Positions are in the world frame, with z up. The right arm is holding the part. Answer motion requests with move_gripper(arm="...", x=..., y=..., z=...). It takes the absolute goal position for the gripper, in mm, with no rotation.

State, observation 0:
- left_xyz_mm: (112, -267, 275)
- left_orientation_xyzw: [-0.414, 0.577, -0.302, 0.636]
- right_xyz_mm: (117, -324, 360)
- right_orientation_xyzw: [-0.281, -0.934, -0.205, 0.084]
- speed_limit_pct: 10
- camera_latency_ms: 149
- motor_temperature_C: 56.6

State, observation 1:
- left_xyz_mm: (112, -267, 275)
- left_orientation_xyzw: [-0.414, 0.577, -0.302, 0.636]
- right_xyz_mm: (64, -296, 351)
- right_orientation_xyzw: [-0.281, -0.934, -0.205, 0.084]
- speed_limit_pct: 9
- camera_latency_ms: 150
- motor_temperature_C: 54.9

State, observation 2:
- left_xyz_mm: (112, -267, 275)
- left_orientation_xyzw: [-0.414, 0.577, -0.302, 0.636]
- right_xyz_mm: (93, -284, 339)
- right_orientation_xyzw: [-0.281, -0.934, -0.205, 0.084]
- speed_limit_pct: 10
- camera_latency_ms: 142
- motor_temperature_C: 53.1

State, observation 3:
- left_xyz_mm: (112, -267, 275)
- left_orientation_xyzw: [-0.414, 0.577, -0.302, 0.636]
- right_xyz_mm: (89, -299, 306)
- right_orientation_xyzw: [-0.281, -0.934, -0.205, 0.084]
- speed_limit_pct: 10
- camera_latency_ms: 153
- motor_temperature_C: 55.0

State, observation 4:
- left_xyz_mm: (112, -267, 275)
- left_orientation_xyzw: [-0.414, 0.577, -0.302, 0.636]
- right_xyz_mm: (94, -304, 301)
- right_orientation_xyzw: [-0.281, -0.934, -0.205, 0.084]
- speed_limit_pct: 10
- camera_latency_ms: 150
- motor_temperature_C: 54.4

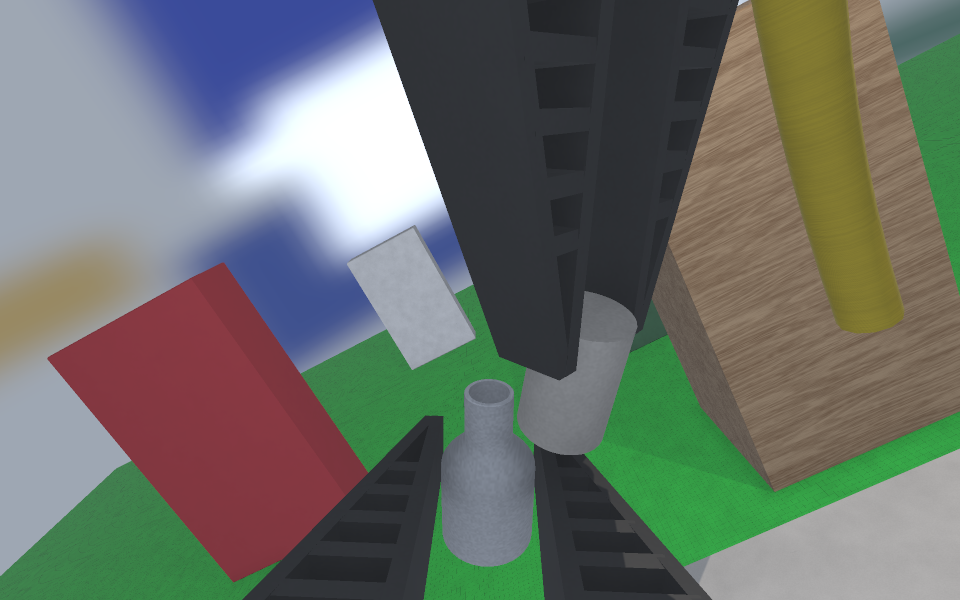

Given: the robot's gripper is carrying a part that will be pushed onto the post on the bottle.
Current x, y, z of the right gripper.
(94, -304, 301)
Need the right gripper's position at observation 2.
(93, -284, 339)
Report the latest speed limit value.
10%
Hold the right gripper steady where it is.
move_gripper(arm="right", x=94, y=-304, z=301)
